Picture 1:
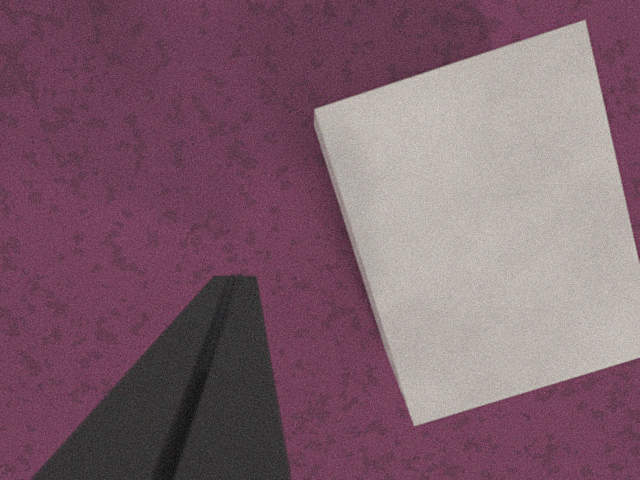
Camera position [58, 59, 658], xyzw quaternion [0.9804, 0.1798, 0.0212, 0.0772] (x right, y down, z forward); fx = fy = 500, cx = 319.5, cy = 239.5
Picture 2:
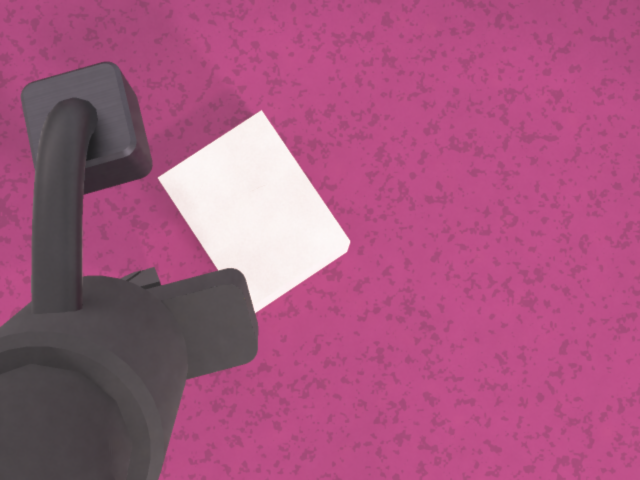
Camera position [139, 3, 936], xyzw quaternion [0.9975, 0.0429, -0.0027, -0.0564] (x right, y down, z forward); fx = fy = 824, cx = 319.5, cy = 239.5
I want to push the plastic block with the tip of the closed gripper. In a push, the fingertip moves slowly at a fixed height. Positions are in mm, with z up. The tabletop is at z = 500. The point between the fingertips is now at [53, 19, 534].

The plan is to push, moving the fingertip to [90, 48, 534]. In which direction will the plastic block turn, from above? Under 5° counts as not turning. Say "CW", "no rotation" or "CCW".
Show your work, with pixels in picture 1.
The push goes from [237, 299] to [412, 244].
In picture 1, it goes mostly right.
The center of mass is at [461, 222]. Projected to the push's height, it's at [472, 226].
The push's line passes through the center of mass.
Pushing right, through the center of mass, slides it with almost no turn.
Answer: no rotation
